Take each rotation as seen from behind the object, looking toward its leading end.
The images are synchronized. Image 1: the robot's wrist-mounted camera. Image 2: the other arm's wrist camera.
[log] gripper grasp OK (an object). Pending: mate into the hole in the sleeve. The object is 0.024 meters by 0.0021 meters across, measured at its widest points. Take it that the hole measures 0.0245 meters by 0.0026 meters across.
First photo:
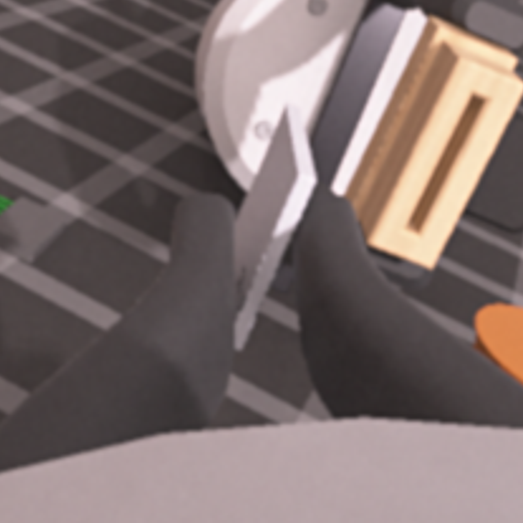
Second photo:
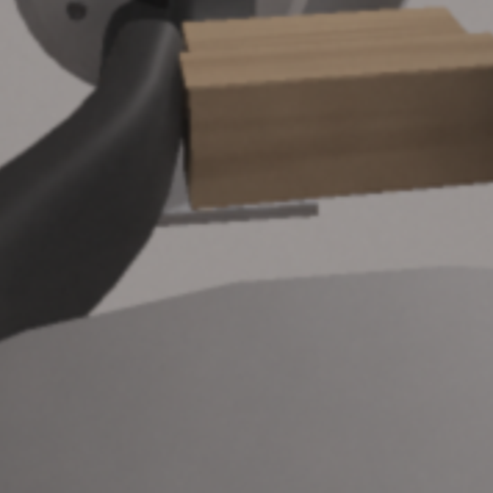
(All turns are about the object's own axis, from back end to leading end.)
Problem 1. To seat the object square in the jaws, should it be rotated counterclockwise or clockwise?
Counterclockwise
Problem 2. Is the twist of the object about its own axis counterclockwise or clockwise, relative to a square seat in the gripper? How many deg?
Clockwise, 21 degrees
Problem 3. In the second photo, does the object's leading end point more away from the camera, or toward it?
Toward
